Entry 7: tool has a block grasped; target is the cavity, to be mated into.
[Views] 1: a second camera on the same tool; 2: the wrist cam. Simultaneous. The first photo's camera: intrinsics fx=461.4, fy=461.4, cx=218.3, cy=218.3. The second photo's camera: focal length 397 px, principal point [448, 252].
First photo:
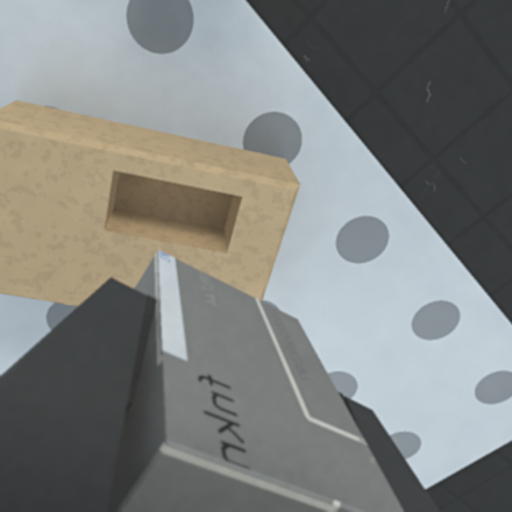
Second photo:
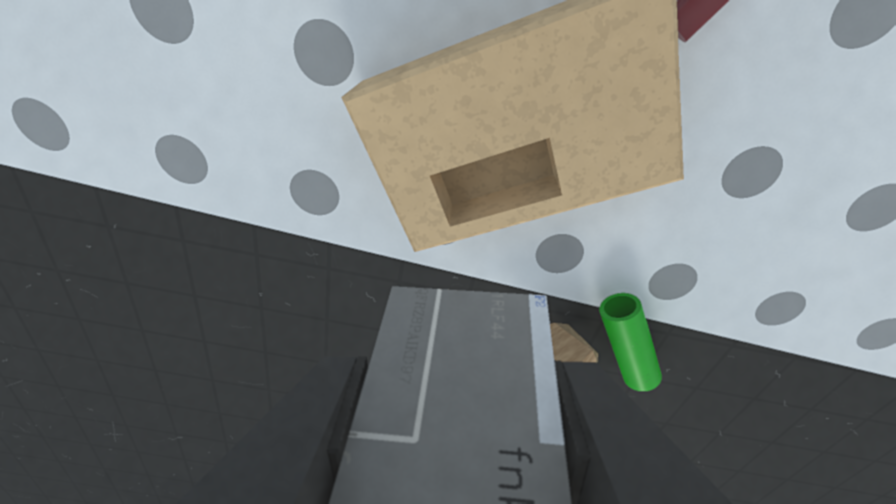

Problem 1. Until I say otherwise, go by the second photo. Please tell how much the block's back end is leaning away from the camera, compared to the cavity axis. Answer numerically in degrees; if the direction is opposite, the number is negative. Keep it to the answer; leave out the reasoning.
7
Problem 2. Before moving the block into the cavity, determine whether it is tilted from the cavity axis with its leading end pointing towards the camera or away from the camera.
towards
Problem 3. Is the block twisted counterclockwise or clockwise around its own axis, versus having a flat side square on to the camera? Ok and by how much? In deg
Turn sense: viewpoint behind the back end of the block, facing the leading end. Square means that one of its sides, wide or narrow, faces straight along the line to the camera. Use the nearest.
2° counterclockwise
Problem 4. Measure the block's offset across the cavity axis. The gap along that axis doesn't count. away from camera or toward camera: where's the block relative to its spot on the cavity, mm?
away from camera, 6.1 mm
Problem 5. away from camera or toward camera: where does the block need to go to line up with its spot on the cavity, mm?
toward camera, 6.1 mm
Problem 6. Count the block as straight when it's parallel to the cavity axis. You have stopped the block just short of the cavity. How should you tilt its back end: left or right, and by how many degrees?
Right, 3°
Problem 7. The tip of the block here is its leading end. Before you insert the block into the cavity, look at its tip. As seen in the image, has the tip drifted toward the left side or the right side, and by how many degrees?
The right side, 3 degrees
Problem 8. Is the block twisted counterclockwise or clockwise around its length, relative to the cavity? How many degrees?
19° clockwise
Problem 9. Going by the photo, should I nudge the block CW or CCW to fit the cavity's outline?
Nudge it 19° CCW.
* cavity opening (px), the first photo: [172, 213]
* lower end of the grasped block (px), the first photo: [213, 312]
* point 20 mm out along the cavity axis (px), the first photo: [168, 249]
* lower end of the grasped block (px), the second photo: [467, 311]
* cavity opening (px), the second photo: [496, 185]
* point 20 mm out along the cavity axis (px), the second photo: [499, 218]
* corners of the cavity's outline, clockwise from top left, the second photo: [429, 175], [549, 137], [562, 195], [449, 226]
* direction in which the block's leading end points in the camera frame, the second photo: [0.10, -0.65, 0.76]
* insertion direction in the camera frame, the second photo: [0.06, -0.55, 0.83]
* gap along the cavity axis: 47.1 mm
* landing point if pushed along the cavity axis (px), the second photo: [470, 205]
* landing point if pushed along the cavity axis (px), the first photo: [208, 207]
